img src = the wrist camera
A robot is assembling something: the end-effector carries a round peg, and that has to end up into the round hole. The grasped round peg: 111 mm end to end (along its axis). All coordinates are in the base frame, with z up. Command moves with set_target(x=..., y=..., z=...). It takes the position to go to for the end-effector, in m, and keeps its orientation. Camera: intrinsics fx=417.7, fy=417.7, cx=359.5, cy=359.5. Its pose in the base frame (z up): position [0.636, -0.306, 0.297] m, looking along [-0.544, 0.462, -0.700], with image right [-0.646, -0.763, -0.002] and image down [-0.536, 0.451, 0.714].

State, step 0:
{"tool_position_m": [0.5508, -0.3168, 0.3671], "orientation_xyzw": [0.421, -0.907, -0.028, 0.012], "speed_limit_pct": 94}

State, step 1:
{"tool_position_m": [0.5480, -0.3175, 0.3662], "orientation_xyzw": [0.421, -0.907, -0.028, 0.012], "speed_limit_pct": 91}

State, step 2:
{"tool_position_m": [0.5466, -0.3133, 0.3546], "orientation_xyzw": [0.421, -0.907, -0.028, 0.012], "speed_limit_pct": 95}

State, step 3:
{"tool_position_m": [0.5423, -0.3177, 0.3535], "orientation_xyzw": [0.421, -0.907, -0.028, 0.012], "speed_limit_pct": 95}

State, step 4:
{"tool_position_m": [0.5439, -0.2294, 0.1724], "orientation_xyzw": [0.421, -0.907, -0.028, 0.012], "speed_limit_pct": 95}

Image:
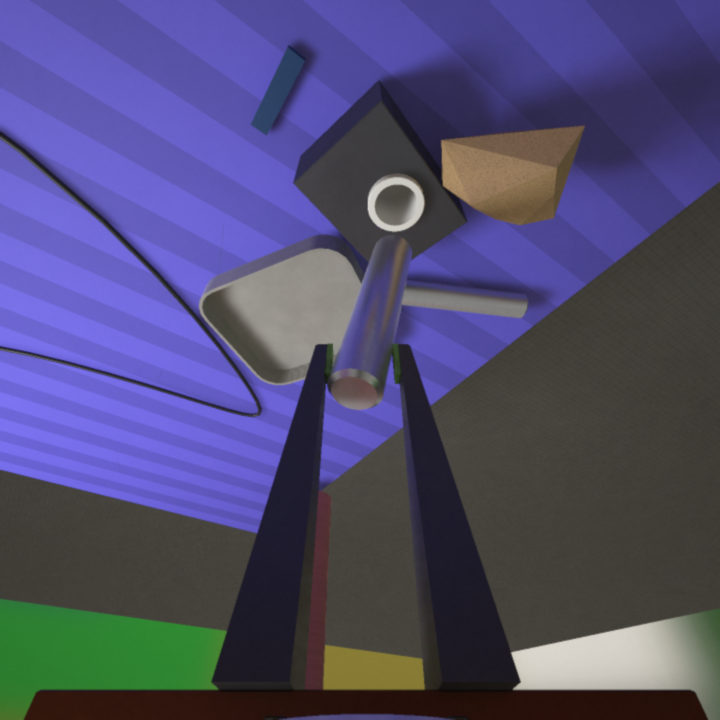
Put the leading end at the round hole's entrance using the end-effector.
set_target(x=0.5479, y=-0.2373, z=0.1334)
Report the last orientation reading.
[0.421, -0.907, -0.028, 0.012]
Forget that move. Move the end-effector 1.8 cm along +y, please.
set_target(x=0.5439, y=-0.2114, z=0.1724)
